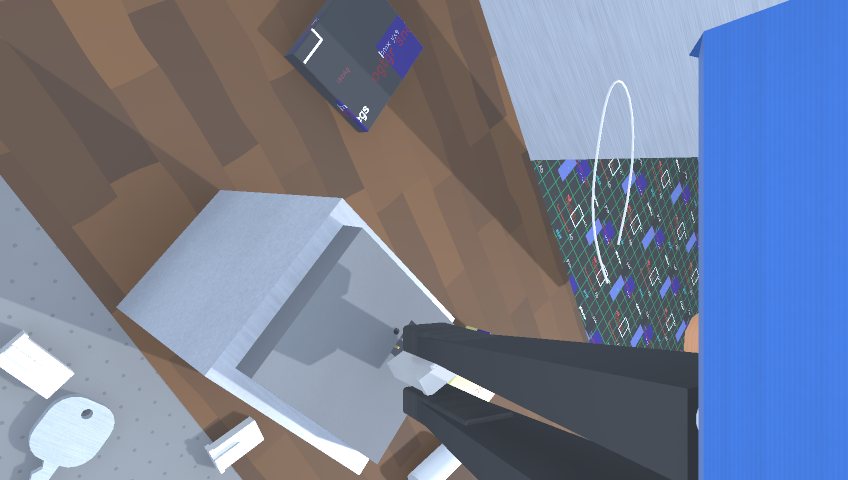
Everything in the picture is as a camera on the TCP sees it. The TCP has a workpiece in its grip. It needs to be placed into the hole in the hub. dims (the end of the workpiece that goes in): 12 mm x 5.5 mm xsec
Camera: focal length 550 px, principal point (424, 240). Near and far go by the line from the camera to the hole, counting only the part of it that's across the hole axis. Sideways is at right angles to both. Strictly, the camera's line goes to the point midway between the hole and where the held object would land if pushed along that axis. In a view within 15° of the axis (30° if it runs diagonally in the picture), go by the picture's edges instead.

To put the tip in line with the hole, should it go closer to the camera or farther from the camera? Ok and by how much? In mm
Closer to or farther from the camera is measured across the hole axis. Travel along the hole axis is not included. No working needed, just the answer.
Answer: Farther, 0.5 mm
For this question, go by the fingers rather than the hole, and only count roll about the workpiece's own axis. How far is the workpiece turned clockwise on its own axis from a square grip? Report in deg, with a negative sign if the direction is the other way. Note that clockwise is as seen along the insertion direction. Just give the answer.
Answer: -30
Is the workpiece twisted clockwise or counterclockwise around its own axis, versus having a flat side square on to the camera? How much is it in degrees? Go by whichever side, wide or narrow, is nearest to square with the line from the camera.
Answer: Clockwise, 34°
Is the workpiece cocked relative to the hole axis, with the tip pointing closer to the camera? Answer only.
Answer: No
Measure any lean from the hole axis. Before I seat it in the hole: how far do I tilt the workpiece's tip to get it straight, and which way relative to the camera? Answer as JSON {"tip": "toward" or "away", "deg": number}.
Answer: {"tip": "toward", "deg": 14}
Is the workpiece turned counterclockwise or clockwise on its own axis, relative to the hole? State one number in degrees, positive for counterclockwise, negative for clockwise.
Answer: -20
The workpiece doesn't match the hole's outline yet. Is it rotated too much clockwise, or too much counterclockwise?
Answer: It's rotated too much clockwise.
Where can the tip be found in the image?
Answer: (405, 358)
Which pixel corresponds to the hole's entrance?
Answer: (406, 340)
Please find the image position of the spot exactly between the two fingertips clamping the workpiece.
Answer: (424, 366)
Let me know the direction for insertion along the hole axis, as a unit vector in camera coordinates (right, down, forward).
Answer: [-0.66, -0.09, 0.75]
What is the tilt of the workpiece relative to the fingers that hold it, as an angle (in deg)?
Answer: 0°
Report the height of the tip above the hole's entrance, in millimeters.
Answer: 3.0 mm
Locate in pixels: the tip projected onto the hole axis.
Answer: (412, 343)
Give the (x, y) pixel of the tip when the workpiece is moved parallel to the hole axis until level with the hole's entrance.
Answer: (399, 356)
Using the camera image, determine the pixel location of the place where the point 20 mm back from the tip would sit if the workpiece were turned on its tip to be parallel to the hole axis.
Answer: (448, 376)
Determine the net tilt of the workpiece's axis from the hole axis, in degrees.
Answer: 14°
